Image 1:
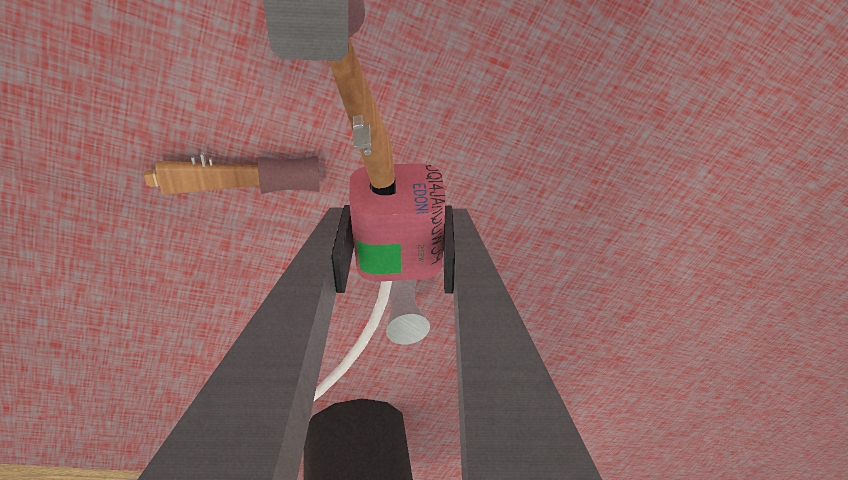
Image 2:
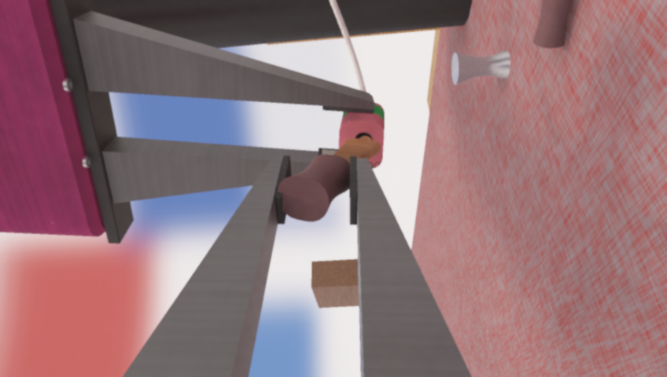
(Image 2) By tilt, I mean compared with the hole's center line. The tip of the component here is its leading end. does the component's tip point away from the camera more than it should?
yes

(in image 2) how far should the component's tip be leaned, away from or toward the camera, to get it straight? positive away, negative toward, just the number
-11°

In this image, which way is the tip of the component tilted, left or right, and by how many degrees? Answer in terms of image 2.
Right, 14 degrees

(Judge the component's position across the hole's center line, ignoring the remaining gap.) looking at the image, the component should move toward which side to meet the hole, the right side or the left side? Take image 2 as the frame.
the left side
